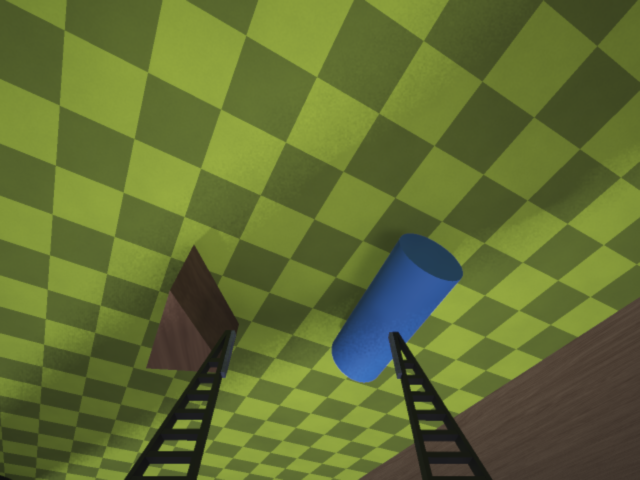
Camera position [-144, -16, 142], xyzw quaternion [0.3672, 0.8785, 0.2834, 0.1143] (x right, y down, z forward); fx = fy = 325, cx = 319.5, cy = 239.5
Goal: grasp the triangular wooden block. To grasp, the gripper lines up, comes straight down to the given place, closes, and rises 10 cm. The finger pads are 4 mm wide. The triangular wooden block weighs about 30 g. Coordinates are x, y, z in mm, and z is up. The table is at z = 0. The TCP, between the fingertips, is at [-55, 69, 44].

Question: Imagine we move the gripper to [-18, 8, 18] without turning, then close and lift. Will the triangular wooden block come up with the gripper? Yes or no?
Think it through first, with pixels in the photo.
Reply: Open fingertips: [101, 269] and [245, 271]
Their height above the table: 18 mm
Way in: clear.
The fingers overlap it by 17 mm from their tips.
Width at the pads: 2 mm
Once gripped, the pads press on it about 20° from head-on.
Weight: about 30 g
Center of mass: [192, 321], 39 mm horizontally from the middle of where it's gripped
The pads can hold that.
Answer: Yes

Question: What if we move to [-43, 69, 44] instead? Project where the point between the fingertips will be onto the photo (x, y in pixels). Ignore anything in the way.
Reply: [296, 344]

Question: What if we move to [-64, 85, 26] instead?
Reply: [346, 309]
